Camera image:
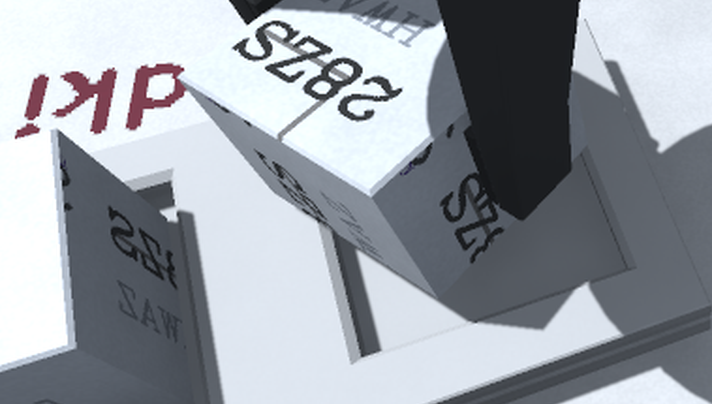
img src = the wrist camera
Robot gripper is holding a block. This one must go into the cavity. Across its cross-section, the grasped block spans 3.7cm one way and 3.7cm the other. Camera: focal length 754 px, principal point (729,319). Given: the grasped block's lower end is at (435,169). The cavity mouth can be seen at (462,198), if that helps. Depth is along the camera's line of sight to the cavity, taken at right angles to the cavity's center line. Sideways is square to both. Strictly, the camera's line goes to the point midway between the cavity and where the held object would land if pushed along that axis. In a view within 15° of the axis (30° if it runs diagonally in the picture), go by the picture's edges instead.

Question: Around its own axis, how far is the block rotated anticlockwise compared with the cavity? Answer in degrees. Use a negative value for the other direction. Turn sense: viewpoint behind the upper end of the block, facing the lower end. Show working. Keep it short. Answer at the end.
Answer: Across its lower end, its midline runs from (356,243) to (505,104)
Matched to the cavity, that would run from (327,202) to (537,139)
So it's rolled about 34° anticlockwise
=> 34
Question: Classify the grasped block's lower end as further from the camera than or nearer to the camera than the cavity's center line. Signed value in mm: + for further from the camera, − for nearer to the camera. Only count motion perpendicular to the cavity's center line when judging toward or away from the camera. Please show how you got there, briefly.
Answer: Lower end at (435,169), cavity at (462,198)
Gap along the axis ≈ 3.8 mm
Pushed straight in, it lands at (442,182)
Its miss has a component of 22.8 px further from the camera
Scale that way ≈ 4.82 px/mm
Offset = 22.8 / 4.82 = 4.7 mm
=> 4.7
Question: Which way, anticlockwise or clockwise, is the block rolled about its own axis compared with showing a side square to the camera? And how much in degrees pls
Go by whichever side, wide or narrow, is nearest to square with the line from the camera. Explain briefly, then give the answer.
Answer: Across its lower end, its midline runs from (356,243) to (505,104)
Square to the camera, that would run from (330,213) to (533,129)
So it's rolled about 26° anticlockwise
=> anticlockwise, 26°
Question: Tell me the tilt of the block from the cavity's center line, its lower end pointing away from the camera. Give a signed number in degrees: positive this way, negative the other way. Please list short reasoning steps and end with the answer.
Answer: If it were straight, the block would be seen about 39° from end-on
It's seen about 44° from end-on
Its upper end leans 44 - 39 = 5° further from the camera, so its lower end points nearer to the camera
=> -5
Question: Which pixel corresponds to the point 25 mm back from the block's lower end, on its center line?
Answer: (375,54)
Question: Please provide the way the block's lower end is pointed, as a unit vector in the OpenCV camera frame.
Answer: [-0.01, 0.48, 0.88]
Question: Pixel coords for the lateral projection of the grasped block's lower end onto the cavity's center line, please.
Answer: (455,186)
